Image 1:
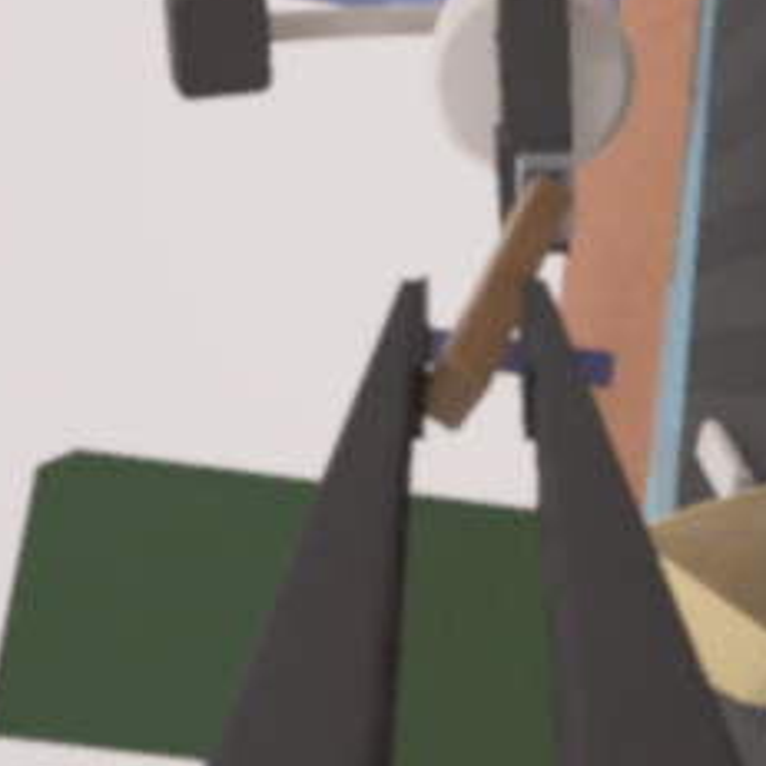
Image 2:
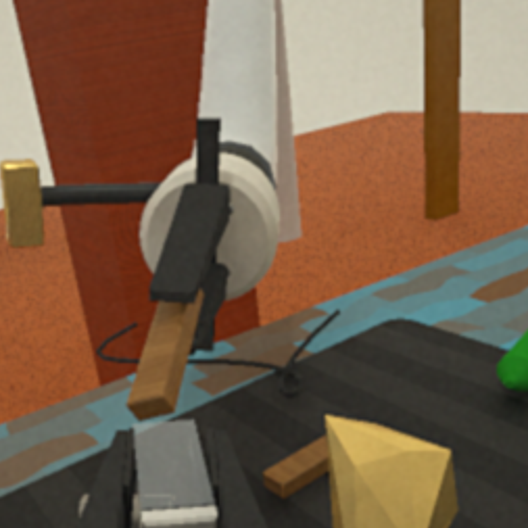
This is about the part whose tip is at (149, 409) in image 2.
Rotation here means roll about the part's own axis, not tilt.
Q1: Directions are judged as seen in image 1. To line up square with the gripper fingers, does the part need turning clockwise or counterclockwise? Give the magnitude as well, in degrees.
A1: Counterclockwise, 26.8°
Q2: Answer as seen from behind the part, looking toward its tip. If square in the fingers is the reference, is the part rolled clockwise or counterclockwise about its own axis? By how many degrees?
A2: Clockwise, 26.8°
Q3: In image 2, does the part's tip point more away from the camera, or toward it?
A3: Toward
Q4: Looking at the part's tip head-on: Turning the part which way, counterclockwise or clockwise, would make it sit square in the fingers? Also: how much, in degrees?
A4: Clockwise, 26.8°
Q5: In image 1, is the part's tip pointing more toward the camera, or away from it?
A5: Away
